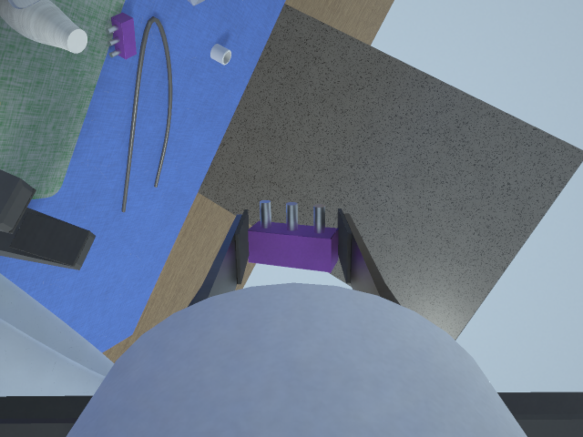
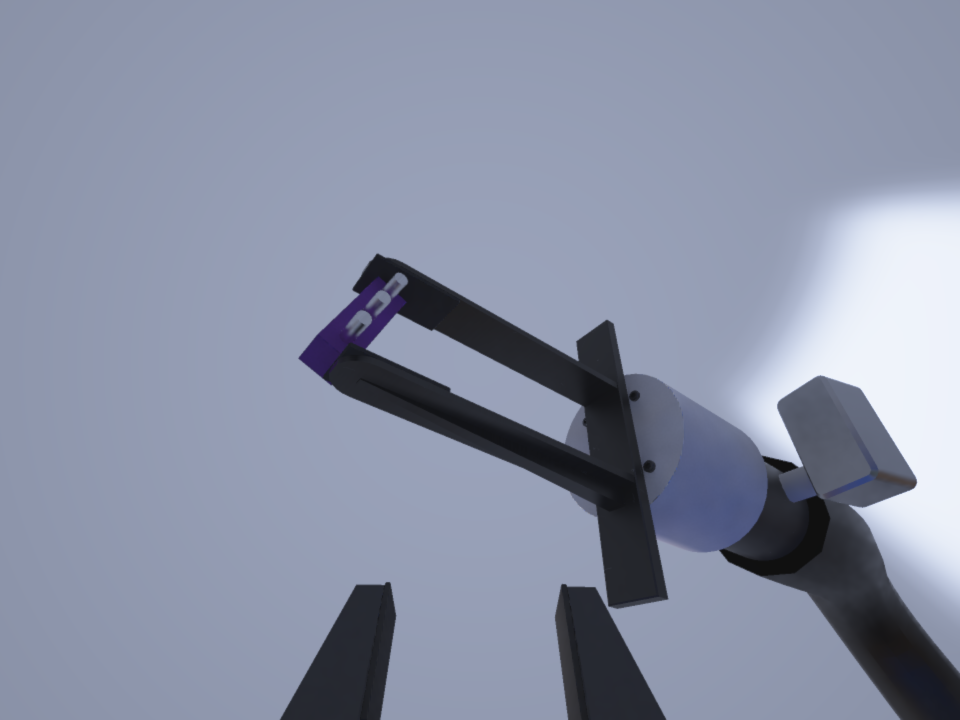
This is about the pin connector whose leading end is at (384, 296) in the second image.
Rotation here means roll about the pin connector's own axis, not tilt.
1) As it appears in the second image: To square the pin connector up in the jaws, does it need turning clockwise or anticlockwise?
anticlockwise
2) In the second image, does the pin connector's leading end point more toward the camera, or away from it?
toward
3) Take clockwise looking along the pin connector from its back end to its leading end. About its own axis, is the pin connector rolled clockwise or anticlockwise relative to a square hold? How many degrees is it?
anticlockwise, 19°
